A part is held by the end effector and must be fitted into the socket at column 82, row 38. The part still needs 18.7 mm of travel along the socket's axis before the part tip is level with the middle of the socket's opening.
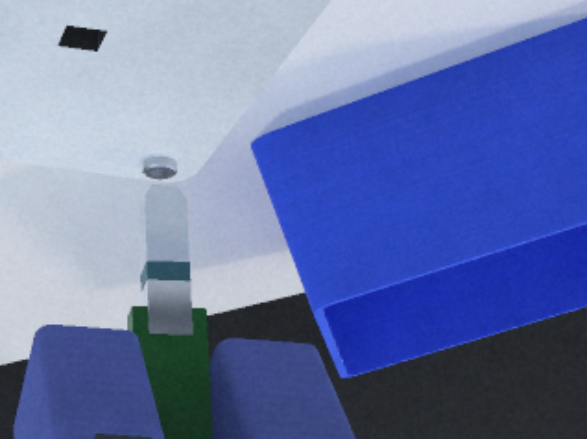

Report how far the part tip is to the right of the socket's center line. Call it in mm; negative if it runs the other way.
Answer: 9.2
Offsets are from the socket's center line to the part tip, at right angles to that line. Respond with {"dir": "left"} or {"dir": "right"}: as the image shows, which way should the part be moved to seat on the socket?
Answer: {"dir": "left"}
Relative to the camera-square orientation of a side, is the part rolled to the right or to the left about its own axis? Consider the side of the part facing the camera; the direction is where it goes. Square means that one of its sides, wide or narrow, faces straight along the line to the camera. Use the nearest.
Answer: right
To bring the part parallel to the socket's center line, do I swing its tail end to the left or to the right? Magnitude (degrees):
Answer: 3° left
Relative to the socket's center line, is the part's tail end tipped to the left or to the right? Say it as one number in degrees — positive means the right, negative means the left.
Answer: 3
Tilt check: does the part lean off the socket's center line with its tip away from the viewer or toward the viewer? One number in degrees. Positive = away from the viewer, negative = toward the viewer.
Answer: -1
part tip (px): (161, 189)
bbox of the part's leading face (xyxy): [147, 184, 176, 195]
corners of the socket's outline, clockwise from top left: (66, 25), (107, 30), (97, 51), (57, 46)
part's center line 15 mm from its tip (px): (166, 324)
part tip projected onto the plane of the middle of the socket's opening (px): (165, 39)
